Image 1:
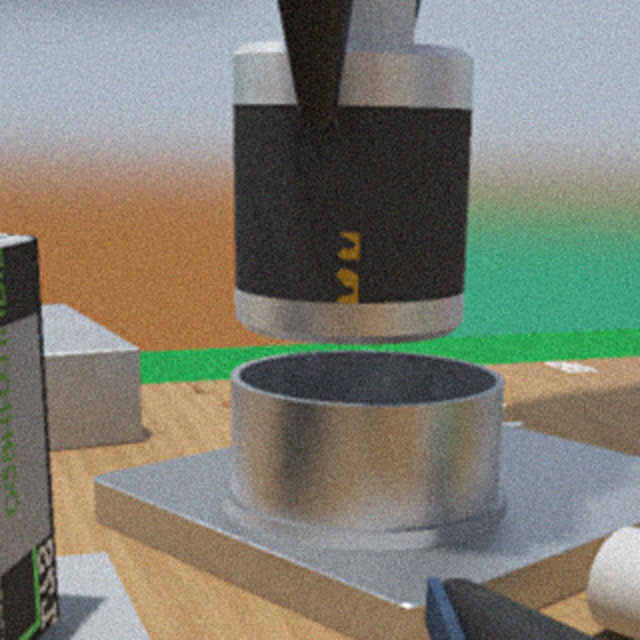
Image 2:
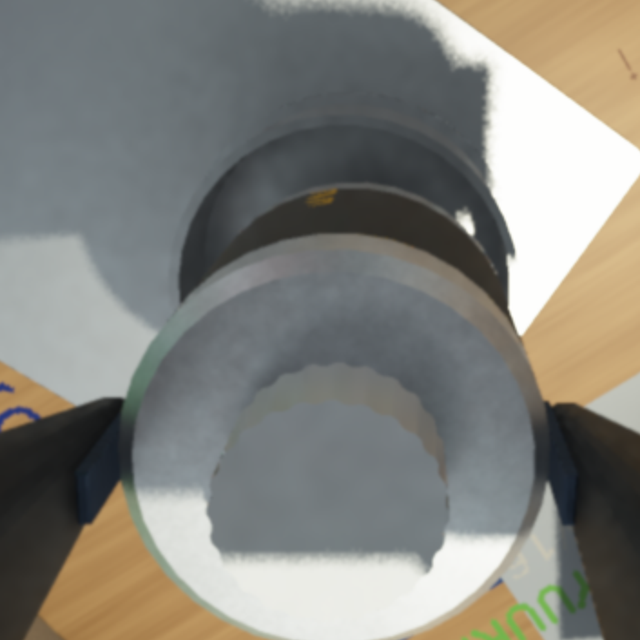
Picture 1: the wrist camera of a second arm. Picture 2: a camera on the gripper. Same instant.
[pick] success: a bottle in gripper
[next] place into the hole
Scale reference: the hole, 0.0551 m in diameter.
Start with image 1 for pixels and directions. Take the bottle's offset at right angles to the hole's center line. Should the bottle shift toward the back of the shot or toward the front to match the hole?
Toward the back
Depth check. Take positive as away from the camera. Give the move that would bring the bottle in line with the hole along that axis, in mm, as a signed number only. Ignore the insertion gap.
+1.5
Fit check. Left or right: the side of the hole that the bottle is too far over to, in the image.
Left
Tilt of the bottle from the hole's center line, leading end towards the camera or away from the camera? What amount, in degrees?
0 deg
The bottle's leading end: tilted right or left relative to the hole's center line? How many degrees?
0 deg
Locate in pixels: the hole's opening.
(367, 375)
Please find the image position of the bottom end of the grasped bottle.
(349, 326)
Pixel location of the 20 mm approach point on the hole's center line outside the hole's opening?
(369, 281)
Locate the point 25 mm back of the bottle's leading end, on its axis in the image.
(351, 204)
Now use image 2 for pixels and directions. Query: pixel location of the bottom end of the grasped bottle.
(358, 330)
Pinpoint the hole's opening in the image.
(346, 291)
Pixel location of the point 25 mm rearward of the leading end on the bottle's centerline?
(350, 379)
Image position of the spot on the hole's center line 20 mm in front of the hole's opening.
(339, 322)
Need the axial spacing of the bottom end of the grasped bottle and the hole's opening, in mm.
10.7
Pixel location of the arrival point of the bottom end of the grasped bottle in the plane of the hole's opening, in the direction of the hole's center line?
(360, 313)
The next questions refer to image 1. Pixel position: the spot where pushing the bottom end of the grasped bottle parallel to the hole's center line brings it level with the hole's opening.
(348, 376)
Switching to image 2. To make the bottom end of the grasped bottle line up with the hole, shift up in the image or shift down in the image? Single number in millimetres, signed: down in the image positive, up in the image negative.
-3.8
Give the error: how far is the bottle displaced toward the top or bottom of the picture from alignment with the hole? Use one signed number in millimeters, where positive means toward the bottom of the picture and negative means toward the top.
+3.8 mm
